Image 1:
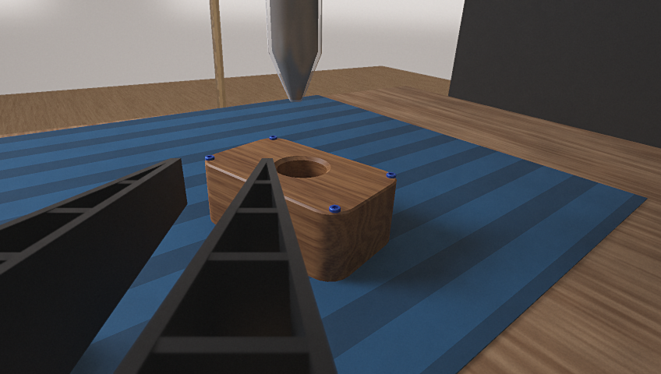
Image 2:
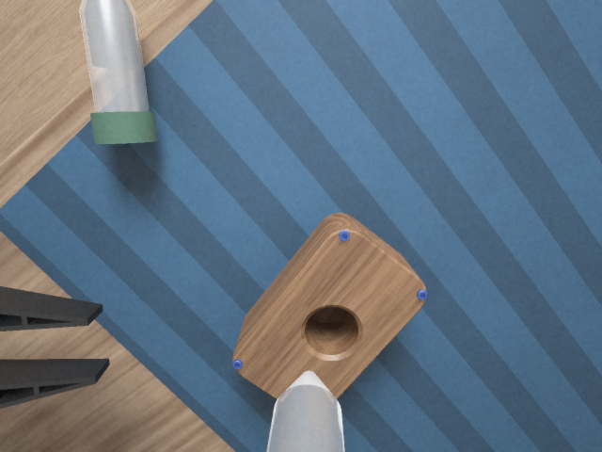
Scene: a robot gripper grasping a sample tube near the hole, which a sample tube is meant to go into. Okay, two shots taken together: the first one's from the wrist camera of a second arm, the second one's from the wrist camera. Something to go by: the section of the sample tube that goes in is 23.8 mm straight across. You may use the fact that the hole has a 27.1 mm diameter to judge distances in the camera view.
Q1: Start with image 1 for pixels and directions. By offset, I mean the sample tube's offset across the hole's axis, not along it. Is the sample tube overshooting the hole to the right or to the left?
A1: left

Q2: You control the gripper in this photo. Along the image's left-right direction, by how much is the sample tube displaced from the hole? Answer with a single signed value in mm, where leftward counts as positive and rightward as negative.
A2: +3 mm

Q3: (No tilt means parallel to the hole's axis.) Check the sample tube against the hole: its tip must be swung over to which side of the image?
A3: Left

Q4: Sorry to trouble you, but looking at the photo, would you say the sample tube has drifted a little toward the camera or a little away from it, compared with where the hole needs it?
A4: toward

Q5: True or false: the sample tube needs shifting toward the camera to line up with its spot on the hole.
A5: False

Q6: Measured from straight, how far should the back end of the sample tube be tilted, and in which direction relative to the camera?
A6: 3°, away from the camera

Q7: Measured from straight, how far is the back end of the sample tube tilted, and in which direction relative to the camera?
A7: 3°, toward the camera
